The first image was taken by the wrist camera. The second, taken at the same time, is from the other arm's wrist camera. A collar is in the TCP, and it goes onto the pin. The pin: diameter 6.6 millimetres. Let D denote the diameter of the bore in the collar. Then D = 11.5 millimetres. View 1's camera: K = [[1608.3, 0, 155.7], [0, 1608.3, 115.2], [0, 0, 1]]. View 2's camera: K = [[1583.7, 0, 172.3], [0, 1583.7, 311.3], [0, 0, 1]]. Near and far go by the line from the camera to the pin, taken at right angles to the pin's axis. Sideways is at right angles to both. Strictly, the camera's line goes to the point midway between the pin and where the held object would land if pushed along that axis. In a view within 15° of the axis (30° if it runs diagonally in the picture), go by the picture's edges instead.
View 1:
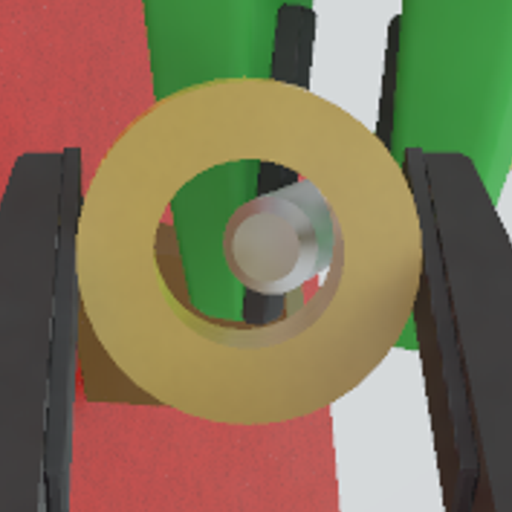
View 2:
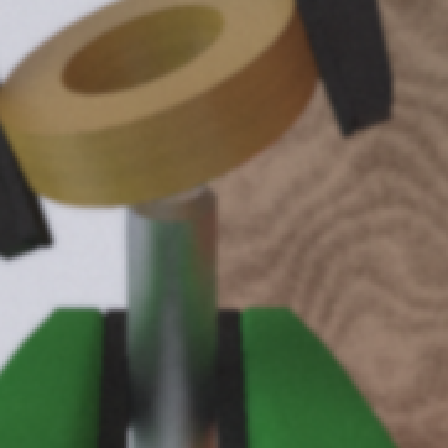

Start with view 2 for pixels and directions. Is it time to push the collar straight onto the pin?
Not yet. Swing the collar's tail end 19° right, pivoting on its leading end. Then slide it straight on.
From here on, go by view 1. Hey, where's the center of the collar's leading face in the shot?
[243, 240]
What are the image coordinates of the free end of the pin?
[266, 247]
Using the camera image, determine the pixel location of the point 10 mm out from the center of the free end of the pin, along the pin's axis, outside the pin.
[221, 269]
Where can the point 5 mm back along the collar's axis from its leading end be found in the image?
[248, 252]
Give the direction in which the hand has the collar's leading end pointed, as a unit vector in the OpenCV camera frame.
[0.00, -0.07, 1.00]
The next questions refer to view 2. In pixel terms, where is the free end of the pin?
[171, 187]
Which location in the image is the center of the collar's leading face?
[172, 123]
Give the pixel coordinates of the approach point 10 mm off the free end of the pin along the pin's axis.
[170, 52]
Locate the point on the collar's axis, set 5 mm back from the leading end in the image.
[146, 59]
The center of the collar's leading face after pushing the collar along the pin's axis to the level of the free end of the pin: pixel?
[172, 194]
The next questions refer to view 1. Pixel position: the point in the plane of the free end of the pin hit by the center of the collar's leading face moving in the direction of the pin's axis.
[266, 229]
